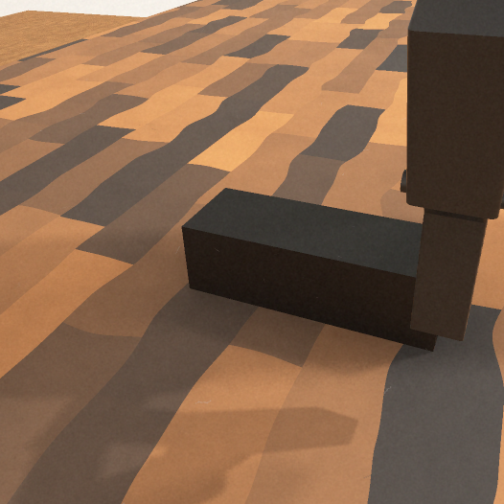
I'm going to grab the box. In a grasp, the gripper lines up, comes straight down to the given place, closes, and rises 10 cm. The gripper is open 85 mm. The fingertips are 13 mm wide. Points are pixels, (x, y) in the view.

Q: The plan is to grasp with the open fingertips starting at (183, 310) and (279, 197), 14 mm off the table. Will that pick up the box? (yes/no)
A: yes
